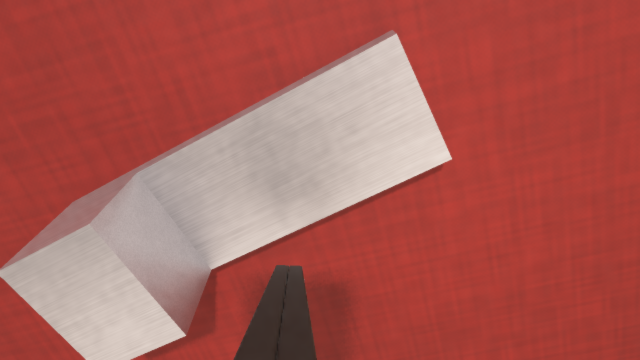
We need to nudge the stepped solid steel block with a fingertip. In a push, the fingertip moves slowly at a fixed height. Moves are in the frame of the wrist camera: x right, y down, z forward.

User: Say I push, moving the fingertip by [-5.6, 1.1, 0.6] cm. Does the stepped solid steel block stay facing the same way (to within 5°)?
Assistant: No

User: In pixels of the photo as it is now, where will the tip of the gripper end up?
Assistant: [155, 293]

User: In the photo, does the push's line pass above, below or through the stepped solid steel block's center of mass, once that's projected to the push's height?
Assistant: Below it
